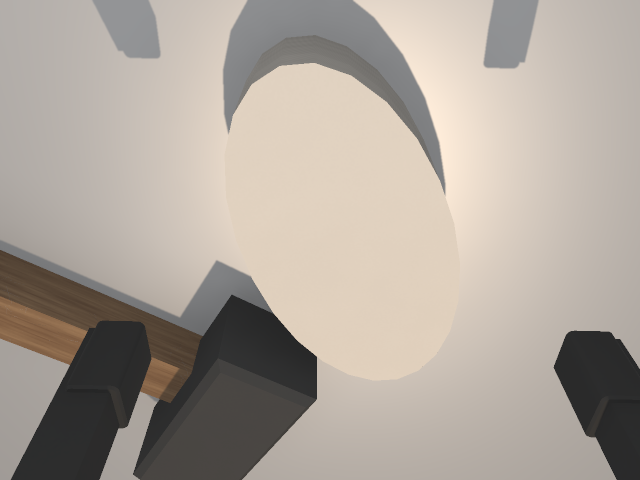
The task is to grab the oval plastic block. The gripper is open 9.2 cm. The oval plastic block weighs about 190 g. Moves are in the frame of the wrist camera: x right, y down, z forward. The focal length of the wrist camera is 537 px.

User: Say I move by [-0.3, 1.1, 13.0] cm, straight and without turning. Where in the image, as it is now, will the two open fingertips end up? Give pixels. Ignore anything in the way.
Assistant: [232, 312] and [429, 316]

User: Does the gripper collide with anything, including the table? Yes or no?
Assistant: Yes
